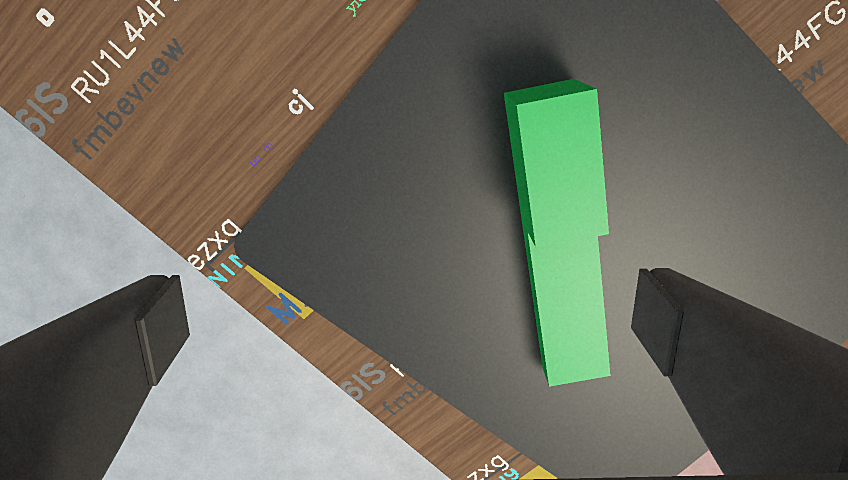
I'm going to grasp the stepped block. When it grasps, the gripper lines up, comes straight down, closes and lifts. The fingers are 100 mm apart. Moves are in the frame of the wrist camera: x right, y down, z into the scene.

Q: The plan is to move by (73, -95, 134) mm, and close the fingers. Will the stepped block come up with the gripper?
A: No

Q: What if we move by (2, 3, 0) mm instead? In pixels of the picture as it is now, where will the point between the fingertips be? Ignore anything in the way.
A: (421, 316)

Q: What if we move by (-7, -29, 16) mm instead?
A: (384, 178)

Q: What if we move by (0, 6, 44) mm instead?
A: (414, 306)

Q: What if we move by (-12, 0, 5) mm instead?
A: (358, 299)
